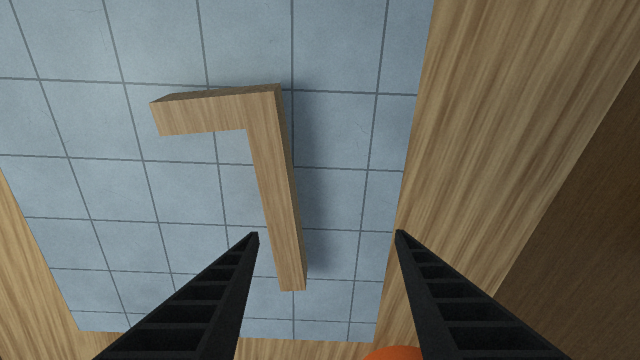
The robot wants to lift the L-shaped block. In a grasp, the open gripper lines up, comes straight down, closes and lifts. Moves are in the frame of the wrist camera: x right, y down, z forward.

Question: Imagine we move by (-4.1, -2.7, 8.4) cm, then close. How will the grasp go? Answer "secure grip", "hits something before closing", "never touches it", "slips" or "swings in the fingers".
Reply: secure grip

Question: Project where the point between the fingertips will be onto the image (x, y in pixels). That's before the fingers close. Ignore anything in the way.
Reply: (265, 175)

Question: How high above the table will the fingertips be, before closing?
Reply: 2.0 cm
